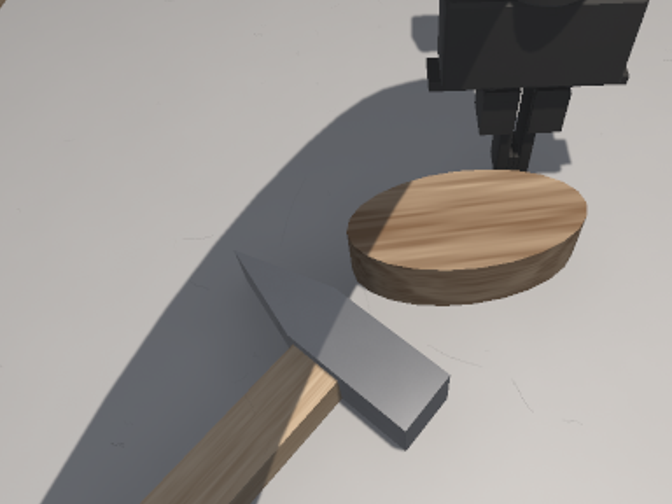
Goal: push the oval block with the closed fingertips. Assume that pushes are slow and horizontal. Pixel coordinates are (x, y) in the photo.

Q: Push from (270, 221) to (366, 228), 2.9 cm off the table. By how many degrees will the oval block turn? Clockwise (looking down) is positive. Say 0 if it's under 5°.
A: 0
